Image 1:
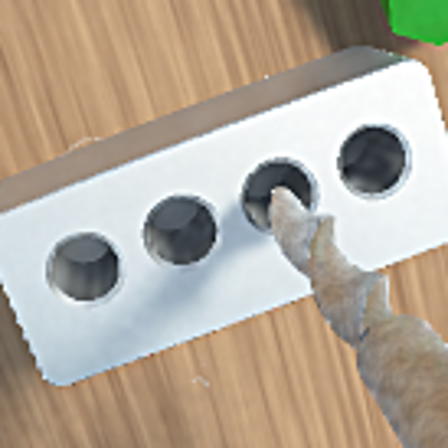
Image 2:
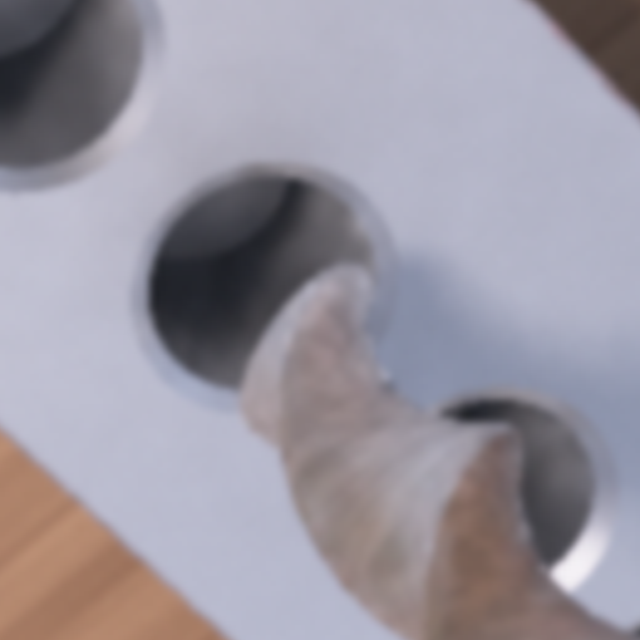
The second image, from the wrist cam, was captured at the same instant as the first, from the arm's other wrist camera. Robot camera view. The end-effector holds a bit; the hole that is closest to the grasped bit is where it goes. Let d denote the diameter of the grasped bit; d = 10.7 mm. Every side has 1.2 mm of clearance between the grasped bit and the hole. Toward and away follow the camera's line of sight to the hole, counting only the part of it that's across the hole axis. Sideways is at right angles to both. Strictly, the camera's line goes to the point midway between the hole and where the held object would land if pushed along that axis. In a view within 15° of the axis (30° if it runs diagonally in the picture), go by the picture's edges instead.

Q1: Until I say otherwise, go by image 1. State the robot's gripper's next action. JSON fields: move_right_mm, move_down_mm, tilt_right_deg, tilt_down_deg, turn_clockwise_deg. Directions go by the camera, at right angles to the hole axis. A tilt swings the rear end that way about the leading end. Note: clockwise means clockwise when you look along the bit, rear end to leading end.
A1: {"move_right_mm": 0.2, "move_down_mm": -0.4, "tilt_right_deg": -1, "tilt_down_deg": -3, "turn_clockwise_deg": 0}
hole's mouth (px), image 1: [280, 196]
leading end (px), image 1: [291, 211]
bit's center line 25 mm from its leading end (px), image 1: [327, 259]
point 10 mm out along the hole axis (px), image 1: [292, 209]
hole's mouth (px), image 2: [264, 291]
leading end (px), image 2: [305, 349]
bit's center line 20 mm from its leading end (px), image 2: [402, 475]
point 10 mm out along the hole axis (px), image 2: [298, 349]
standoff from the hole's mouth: 9.9 mm
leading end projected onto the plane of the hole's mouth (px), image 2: [271, 291]
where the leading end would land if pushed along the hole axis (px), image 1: [279, 198]
